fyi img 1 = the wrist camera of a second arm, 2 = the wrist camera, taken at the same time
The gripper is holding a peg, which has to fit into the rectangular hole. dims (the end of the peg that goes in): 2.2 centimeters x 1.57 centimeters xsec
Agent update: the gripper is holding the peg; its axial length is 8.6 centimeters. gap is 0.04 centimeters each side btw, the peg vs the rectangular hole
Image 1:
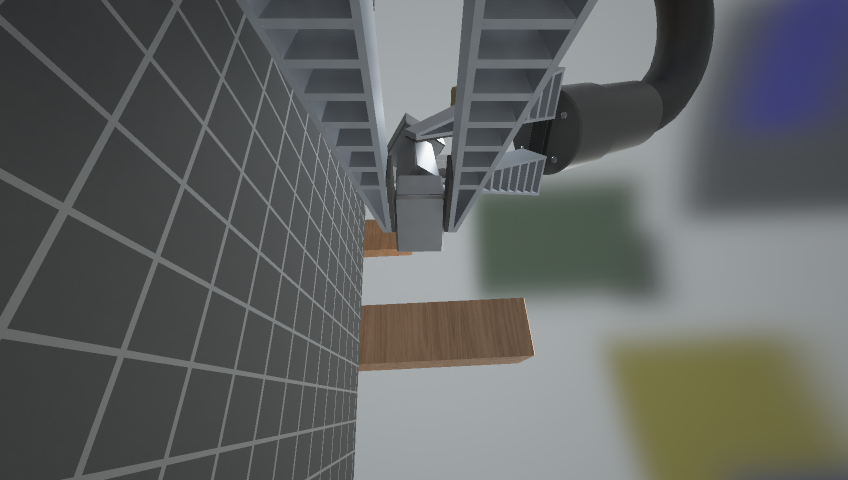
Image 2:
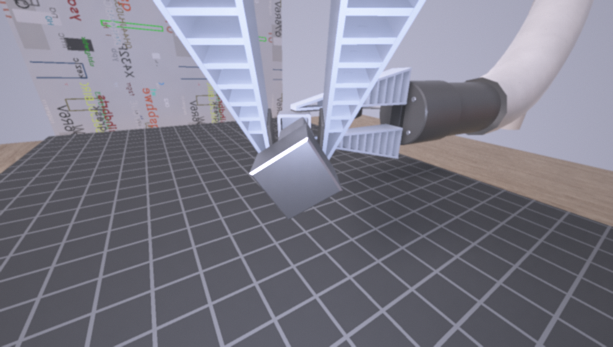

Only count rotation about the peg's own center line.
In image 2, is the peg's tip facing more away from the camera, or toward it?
Away

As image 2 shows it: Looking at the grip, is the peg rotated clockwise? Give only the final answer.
No

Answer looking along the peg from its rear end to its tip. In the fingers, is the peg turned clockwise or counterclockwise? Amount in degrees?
Counterclockwise, 32°
